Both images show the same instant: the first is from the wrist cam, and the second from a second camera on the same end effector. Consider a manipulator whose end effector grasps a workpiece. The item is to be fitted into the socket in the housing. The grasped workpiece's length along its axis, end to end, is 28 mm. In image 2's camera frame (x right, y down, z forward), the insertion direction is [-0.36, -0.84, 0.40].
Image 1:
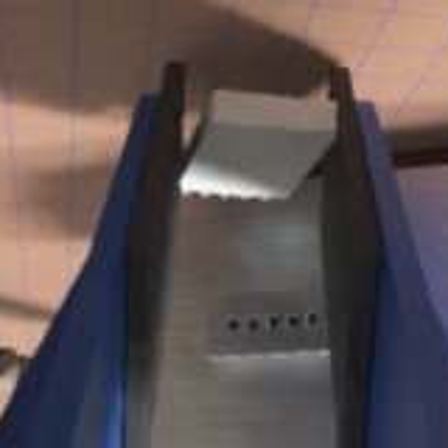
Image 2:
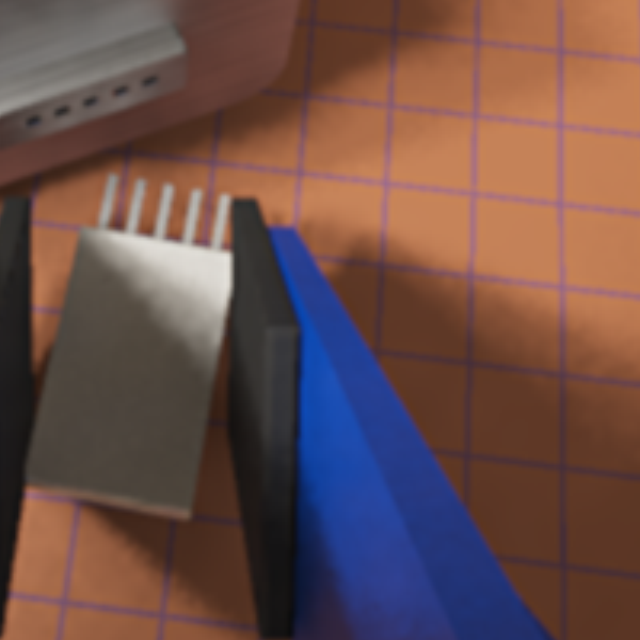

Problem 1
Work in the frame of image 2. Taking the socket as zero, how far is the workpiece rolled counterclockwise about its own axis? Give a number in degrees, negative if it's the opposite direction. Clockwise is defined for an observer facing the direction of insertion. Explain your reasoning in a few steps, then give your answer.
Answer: Across its tip, its midline runs from [109, 176] to [229, 197]
Matched to the socket, that would run from [109, 175] to [229, 197]
So it's rolled about 0°
=> 0

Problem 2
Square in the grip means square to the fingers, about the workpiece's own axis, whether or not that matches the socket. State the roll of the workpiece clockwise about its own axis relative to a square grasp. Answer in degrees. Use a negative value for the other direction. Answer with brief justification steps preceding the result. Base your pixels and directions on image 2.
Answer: Across its tip, its midline runs from [109, 176] to [229, 197]
Square in the fingers, that would run from [109, 176] to [229, 197]
So it's rolled about 0°
=> 0

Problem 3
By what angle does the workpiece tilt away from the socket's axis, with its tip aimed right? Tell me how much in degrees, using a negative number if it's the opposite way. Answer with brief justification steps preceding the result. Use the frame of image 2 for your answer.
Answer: Tip at [169, 186]
20 mm back along its center line: [125, 404]
If it were straight, that would be at [256, 393]
The difference has a component of 124.9 px left
At about 11.95 px/mm, that's 124.9 / 11.95 = 10.5 mm
Its back end leans asin(10.5 / 20) = 32° that way, so its tip points right
=> +32

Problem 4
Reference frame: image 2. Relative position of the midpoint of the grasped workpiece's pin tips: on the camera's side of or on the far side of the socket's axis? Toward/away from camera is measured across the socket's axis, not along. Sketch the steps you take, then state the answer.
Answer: Image 2: tip at [169, 186], socket at [91, 101]
Image 1: tip at [224, 194], socket at [272, 321]
Let g be the gap along the axis, d the offset away from image 2's camera, and s the offset to the right in image 2
s ≈ 3.3 mm
In image 2 it looks 9.7 mm out along the axis: 0.91 g + 0.42 d - 0.01 s = 9.7
In image 1 it looks -8.9 mm across the axis (down is positive): -0.76 d + 0.65 s = -8.9
Solving: g = 4.0 mm, d = 14.5 mm
=> far side

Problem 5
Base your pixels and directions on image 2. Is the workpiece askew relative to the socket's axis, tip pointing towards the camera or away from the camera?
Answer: away

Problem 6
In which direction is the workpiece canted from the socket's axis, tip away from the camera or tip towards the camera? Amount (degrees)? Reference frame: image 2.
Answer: away, 6 deg
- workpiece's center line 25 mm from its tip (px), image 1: [269, 121]
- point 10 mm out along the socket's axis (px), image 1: [244, 302]
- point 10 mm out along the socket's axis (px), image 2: [135, 208]
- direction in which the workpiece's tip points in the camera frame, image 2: [0.19, -0.88, 0.43]
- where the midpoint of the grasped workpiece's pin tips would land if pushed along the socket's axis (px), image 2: [153, 148]
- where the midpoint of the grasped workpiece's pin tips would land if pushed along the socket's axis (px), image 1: [234, 203]

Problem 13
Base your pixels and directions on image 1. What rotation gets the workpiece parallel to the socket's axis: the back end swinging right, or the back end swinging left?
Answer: left

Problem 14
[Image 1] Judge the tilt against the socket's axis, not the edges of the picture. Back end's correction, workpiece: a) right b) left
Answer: b
